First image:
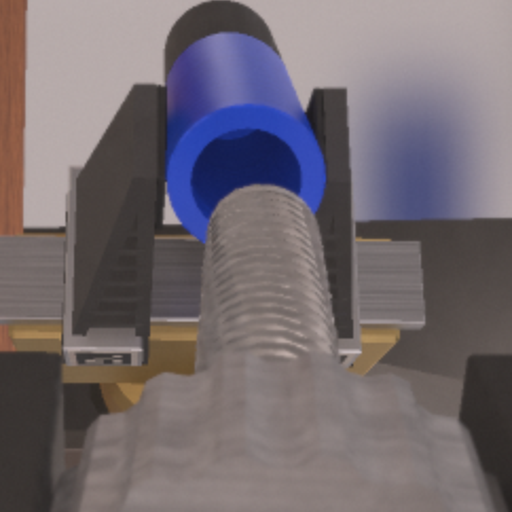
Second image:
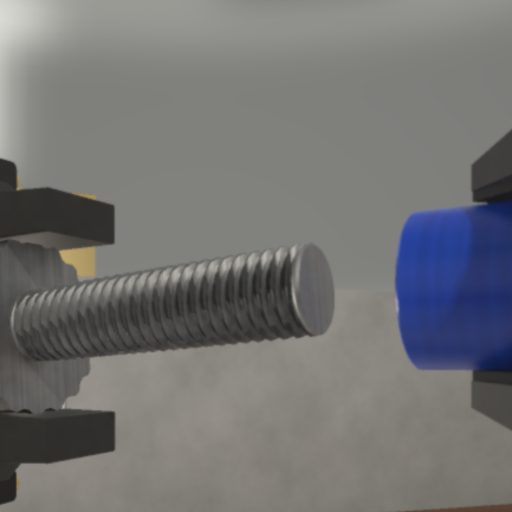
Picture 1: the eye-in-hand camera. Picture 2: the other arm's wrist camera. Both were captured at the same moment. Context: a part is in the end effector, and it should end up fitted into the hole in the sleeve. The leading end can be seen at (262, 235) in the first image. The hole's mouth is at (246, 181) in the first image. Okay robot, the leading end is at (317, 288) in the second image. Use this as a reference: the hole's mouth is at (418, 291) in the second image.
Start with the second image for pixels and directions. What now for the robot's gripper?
Tilt the part's back end 4.0° up in the image, pivoting on its leading end. Shift the part 1 mm down in the image and 2 mm away from the camera. Then push it straight in.

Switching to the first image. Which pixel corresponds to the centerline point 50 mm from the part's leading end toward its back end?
(270, 442)

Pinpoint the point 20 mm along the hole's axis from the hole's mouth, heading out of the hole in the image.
(257, 233)

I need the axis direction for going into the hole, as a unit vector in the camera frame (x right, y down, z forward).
[-0.02, -0.41, 0.91]

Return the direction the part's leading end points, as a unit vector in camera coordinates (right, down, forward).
[0.05, -0.42, 0.91]

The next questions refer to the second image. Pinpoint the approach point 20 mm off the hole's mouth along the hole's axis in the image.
(299, 297)

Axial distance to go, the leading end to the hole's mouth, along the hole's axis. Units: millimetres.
16 mm

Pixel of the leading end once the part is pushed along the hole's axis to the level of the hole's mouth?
(414, 282)

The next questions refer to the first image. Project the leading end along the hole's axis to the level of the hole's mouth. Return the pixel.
(253, 194)

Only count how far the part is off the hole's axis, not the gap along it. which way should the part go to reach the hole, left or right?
left
